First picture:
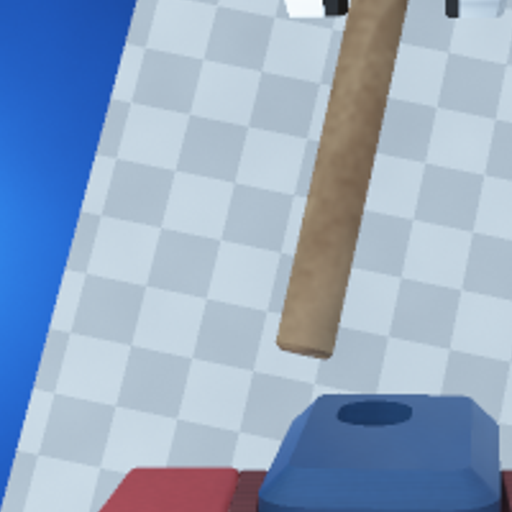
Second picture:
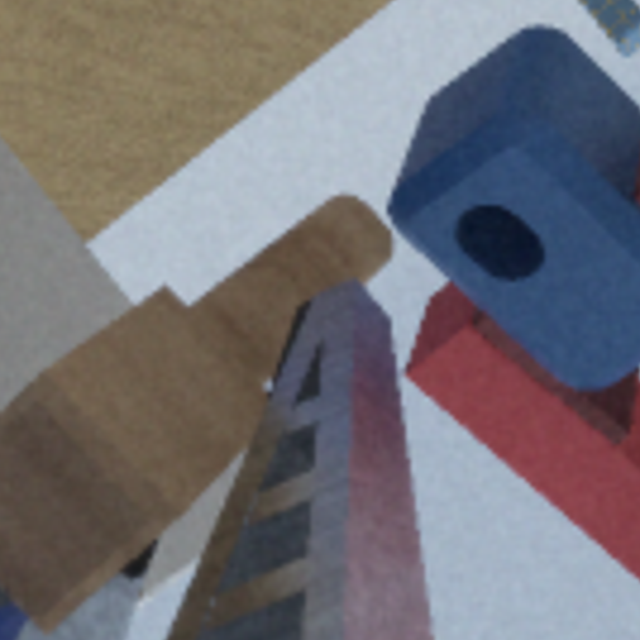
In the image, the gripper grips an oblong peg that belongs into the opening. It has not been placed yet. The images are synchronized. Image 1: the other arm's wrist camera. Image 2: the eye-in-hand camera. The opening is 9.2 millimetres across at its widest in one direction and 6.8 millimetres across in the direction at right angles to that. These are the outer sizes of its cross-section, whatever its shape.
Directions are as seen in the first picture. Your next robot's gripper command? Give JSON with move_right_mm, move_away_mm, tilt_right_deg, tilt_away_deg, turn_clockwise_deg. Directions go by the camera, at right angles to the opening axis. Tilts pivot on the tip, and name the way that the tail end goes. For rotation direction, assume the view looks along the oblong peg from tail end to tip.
{"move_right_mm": 6.7, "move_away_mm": -11.0, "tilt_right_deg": -12, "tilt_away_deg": -16, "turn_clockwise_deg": 4}
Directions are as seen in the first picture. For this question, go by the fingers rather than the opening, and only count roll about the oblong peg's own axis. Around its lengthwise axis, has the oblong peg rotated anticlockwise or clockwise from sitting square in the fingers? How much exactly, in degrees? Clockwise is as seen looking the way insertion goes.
anticlockwise, 15.0°
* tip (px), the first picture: (303, 353)
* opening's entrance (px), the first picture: (374, 413)
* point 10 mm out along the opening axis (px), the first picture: (374, 304)
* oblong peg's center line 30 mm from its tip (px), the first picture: (367, 58)
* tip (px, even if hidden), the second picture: (356, 232)
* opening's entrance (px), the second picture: (499, 243)
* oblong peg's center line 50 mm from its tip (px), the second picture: (131, 429)
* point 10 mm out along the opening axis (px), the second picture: (482, 307)
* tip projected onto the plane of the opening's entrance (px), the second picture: (364, 213)
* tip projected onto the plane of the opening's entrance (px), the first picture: (303, 385)
